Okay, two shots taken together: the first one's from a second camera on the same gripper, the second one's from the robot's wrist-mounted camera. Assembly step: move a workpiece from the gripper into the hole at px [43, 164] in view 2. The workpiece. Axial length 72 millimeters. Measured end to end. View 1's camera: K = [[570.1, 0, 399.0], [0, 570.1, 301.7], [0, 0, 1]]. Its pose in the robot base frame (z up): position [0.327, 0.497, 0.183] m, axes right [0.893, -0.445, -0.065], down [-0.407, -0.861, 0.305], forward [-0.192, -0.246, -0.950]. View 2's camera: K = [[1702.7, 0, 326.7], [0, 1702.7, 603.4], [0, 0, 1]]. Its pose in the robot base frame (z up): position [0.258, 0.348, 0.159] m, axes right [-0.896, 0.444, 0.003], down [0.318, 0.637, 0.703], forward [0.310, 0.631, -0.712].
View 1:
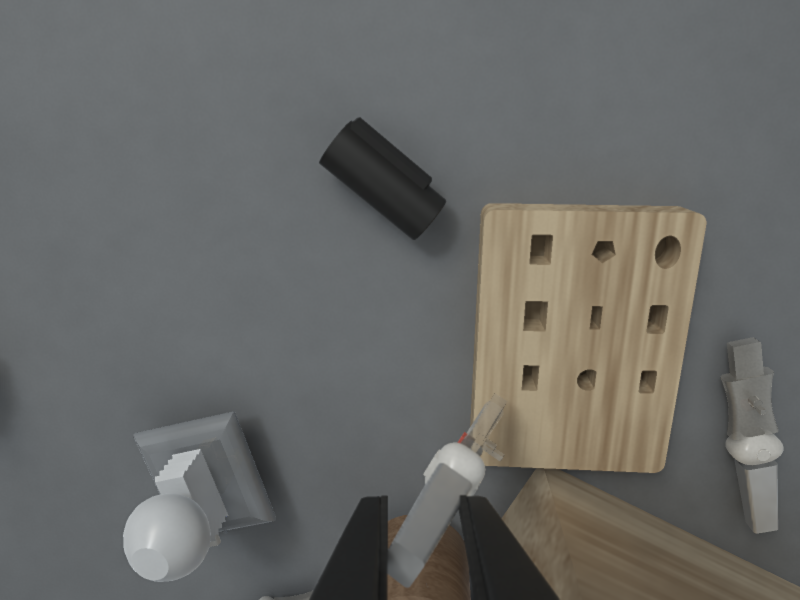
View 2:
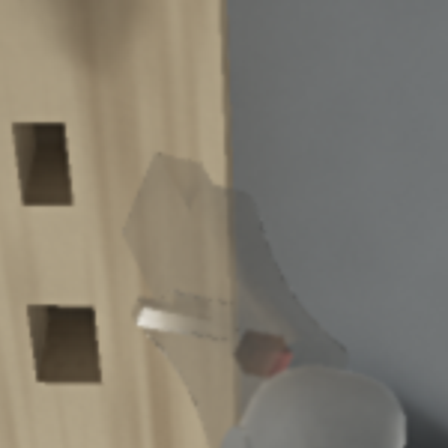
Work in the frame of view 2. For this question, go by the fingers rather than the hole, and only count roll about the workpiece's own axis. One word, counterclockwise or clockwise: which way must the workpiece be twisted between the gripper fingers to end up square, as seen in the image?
counterclockwise
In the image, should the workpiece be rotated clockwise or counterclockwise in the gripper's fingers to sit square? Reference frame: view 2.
counterclockwise
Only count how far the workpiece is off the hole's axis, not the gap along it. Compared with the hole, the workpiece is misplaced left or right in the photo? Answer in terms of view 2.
Right
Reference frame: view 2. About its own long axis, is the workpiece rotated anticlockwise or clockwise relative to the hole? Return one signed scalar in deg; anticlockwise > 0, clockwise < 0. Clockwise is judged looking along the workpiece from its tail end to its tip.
-25.7
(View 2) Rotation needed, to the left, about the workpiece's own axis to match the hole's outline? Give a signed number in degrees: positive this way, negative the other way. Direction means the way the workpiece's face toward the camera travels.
25.7
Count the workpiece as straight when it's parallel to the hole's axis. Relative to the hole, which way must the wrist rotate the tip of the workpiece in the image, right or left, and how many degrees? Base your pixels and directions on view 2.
Right, 19.4 degrees
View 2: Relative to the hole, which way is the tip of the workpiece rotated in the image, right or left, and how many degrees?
Left, 19.4 degrees
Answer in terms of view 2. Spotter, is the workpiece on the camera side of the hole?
Yes
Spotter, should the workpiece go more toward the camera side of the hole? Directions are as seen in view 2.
No
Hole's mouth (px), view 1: (530, 378)
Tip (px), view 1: (494, 406)
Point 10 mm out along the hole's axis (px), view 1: (535, 392)
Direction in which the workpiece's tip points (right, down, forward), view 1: [0.40, -0.27, 0.88]
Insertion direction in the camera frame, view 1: [0.06, -0.31, 0.95]
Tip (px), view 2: (160, 196)
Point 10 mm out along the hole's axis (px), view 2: (30, 221)
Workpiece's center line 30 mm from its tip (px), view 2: (267, 395)
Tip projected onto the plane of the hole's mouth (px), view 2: (169, 126)
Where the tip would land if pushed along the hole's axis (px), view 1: (491, 388)
